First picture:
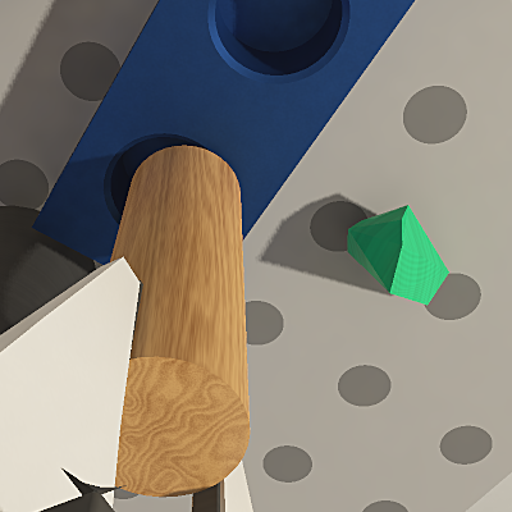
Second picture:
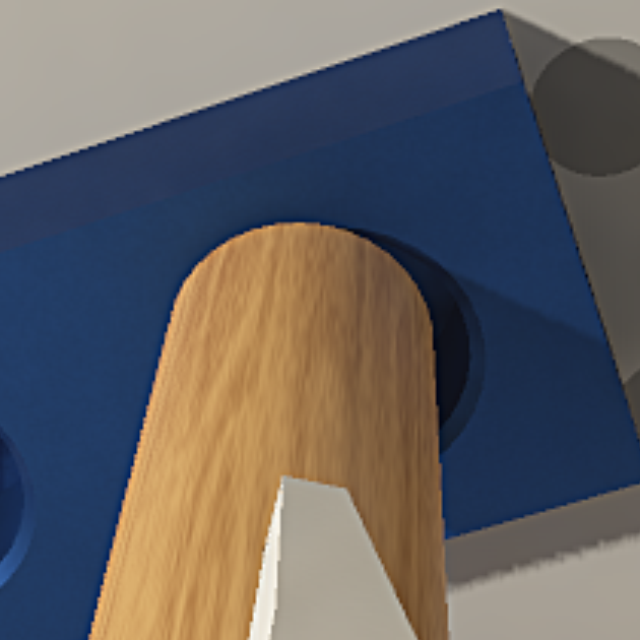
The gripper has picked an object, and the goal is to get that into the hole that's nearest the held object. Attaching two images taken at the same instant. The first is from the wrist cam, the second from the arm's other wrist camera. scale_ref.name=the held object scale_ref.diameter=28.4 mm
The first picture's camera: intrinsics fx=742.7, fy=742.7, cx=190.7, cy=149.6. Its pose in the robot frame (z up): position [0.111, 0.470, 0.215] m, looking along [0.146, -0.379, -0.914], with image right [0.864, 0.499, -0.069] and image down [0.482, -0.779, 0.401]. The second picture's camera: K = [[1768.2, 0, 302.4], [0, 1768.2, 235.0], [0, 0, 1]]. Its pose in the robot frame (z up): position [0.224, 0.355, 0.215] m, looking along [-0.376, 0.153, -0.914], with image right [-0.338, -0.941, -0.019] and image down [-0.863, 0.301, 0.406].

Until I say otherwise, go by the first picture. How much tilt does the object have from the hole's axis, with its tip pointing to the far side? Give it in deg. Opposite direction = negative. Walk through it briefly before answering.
Tip at [185, 196]
50 mm back along its center line: [172, 313]
If it were straight, that would be at [165, 314]
The difference has a component of 2.4 px to the near side
At about 4.24 px/mm, that's 2.4 / 4.24 = 0.6 mm
Its tail end leans asin(0.6 / 50) = 1° that way, so its tip points to the far side
Final answer: +1
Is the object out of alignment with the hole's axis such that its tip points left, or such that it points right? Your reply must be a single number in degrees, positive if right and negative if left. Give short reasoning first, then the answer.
Tip at [185, 196]
50 mm back along its center line: [172, 313]
If it were straight, that would be at [165, 314]
The difference has a component of 6.2 px right
At about 5.15 px/mm, that's 6.2 / 5.15 = 1.2 mm
Its tail end leans asin(1.2 / 50) = 1° that way, so its tip points left
Final answer: -1
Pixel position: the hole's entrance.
[166, 191]
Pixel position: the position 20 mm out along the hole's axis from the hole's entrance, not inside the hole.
[157, 230]
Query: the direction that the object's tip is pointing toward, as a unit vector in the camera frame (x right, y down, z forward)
[0.04, -0.39, 0.92]
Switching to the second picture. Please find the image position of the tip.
[300, 344]
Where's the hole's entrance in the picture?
[335, 364]
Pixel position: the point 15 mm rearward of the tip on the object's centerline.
[294, 412]
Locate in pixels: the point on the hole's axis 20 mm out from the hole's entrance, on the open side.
[335, 459]
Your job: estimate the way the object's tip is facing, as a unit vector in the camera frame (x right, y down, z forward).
[0.04, -0.39, 0.92]
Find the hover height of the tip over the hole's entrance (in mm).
2.0
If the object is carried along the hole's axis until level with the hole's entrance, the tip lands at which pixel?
[301, 336]
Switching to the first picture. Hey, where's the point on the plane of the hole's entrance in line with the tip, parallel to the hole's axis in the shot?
[185, 193]
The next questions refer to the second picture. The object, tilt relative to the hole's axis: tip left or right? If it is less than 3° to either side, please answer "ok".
ok
